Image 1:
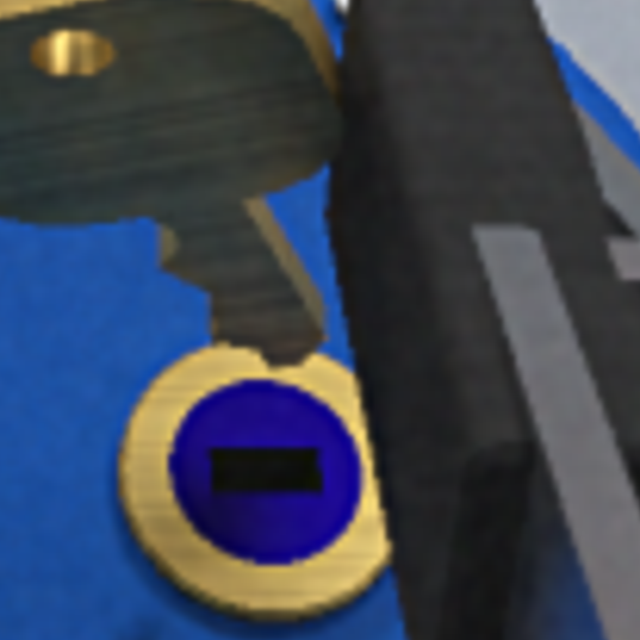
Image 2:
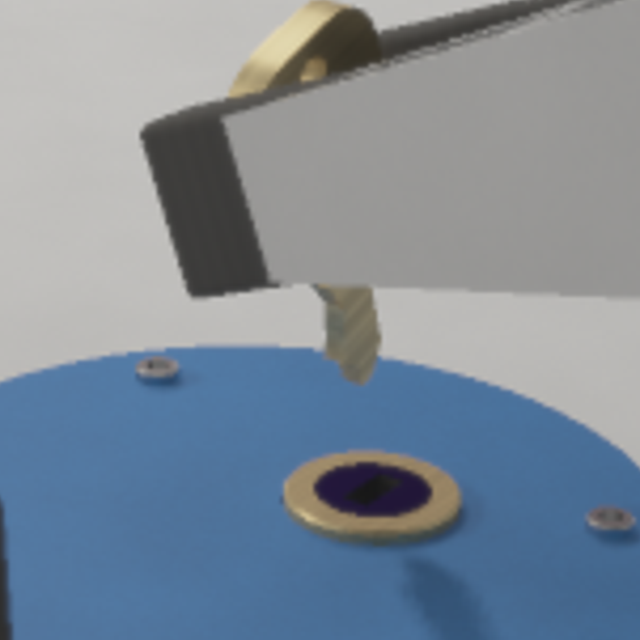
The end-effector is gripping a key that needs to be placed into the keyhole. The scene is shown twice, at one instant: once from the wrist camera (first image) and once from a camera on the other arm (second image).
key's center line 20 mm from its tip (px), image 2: [329, 231]
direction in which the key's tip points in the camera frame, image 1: [0.34, 0.56, 0.76]
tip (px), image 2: [357, 376]

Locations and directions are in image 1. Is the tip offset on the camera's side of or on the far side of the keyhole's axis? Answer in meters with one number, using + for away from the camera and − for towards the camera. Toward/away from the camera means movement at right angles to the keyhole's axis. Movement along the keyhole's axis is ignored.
0.0025

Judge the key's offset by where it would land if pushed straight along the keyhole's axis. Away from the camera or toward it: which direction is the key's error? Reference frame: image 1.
Away from the camera.
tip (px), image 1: [284, 347]
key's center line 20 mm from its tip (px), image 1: [190, 204]

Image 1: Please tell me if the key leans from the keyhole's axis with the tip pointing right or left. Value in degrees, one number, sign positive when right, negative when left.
20
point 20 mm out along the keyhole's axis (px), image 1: [301, 333]
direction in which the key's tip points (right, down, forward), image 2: [0.14, 0.72, 0.68]

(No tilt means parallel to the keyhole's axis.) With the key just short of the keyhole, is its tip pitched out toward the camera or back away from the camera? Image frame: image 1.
Back away from the camera

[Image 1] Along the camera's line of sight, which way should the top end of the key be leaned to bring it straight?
Away from the camera
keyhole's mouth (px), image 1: [265, 470]
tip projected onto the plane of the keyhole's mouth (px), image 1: [263, 431]
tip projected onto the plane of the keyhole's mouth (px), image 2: [352, 482]
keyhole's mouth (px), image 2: [373, 489]
